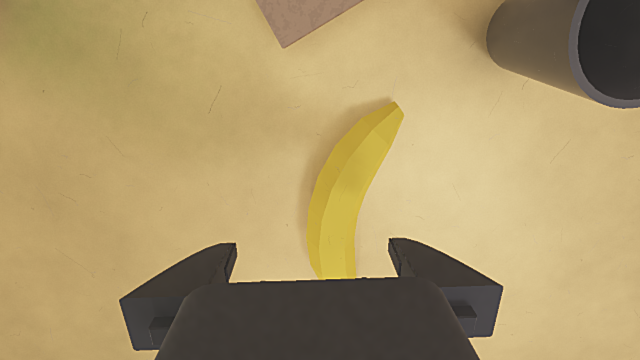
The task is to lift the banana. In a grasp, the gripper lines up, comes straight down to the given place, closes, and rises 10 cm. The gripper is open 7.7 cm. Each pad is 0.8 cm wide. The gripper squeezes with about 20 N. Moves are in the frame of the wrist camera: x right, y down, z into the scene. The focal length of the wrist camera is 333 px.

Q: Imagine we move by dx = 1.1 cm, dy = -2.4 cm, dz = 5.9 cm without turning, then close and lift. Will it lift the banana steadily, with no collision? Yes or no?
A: Yes

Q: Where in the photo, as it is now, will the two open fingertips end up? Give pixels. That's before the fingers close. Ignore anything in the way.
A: (275, 196) and (387, 193)

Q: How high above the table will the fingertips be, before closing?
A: 0.6 cm
